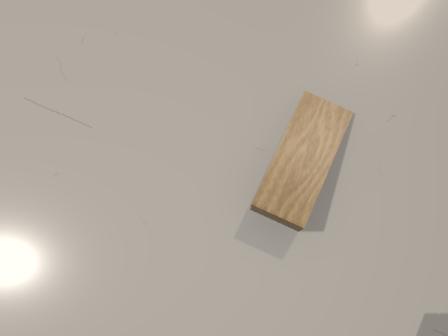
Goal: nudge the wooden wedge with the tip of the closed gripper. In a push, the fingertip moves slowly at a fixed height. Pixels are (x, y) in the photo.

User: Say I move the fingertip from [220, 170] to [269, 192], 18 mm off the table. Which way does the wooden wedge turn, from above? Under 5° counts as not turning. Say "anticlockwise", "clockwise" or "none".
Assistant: anticlockwise
